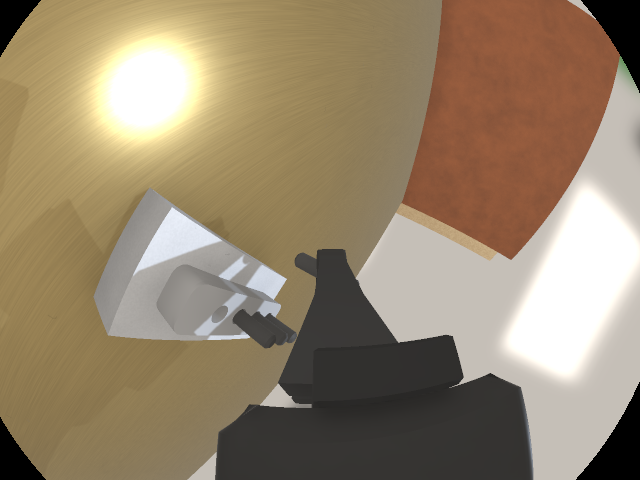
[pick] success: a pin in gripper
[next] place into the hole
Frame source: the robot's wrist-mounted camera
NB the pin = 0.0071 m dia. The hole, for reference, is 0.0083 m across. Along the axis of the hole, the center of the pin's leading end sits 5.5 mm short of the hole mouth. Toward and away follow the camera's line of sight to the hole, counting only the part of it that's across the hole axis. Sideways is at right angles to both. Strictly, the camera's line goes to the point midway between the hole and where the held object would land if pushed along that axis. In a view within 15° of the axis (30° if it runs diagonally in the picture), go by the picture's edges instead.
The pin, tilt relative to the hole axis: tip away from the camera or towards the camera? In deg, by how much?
2 deg away

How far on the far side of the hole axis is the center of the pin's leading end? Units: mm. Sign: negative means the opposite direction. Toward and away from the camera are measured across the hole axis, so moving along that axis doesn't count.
16.1

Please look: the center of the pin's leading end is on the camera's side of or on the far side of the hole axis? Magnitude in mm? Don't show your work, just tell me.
16.1 mm to the far side
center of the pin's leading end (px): (297, 258)
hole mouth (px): (219, 314)
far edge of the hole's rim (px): (225, 316)
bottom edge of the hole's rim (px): (214, 322)
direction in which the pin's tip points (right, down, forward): [-0.82, -0.39, 0.42]
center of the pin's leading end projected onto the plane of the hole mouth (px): (288, 252)
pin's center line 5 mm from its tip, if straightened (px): (306, 263)
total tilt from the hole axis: 3 deg
